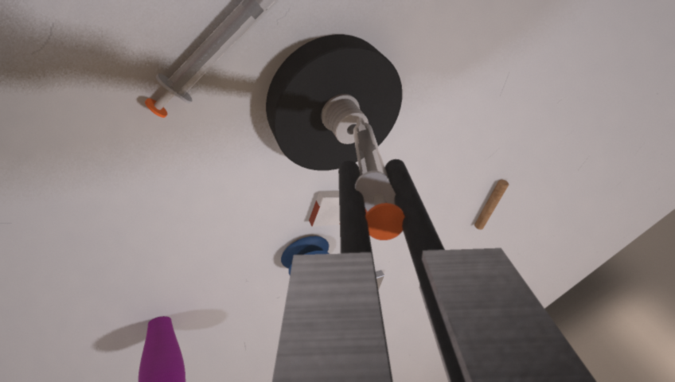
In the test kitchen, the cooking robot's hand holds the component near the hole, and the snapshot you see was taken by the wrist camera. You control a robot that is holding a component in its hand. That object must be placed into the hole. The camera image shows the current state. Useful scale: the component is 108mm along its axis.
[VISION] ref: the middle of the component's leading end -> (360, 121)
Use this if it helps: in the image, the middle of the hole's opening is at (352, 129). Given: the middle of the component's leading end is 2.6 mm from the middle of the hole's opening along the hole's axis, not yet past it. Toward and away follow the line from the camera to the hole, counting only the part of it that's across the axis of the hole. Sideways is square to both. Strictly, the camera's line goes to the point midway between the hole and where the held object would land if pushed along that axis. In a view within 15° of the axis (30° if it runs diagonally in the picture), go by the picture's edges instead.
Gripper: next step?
Tilt the component's tail end 7° right and 27° away from the camera, pivoting on its tip. Move the component 0.6 cm left and 0.3 cm away from the camera. Then slide it straight in.
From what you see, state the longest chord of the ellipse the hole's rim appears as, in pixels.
12
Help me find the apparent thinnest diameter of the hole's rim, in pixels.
9
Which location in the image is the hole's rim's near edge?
(349, 125)
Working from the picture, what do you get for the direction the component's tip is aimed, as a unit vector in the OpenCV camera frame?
[-0.01, -0.47, 0.88]
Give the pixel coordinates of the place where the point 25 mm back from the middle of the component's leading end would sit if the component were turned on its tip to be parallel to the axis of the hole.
(380, 146)
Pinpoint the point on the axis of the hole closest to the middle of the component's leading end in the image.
(354, 131)
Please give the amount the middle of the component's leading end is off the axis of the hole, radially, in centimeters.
0.7
